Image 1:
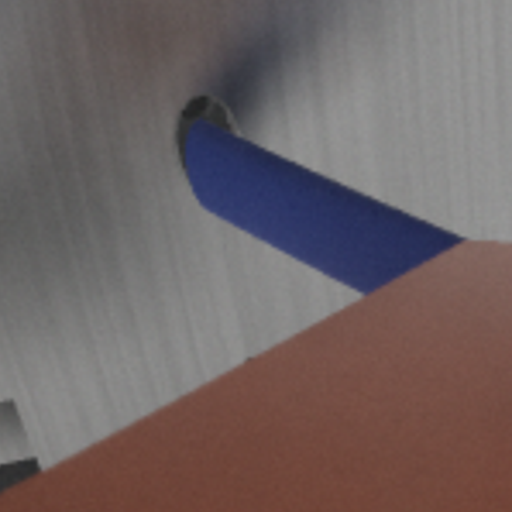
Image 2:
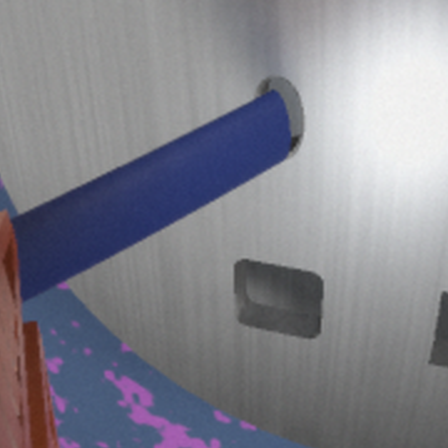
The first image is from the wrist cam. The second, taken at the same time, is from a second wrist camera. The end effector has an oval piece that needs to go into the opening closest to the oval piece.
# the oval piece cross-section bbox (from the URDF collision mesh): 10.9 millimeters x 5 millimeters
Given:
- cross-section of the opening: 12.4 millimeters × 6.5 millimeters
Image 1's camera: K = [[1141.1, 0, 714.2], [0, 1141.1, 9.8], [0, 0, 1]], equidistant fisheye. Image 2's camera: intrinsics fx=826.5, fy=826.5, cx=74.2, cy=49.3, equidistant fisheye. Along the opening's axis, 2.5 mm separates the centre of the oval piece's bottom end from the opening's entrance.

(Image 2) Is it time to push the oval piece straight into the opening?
No. Tilt the oval piece's back end 25.1° right and 14.5° toward the camera, pivoting on its tip. Twist it 2.3° clockwise, as seen from its back end. Shift the oval piece 0.001 m away from the camera. Then push it straight in.
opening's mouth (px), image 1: (208,151)
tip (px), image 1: (207,166)
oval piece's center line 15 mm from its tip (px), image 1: (299,213)
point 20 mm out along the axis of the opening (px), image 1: (241,250)
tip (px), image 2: (277,126)
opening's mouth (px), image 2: (278,119)
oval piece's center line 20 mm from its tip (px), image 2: (159,189)
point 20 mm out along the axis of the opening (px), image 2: (229,202)
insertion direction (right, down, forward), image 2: [0.48, -0.42, 0.77]
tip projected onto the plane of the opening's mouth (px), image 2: (282,117)
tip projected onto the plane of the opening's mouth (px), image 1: (203,155)
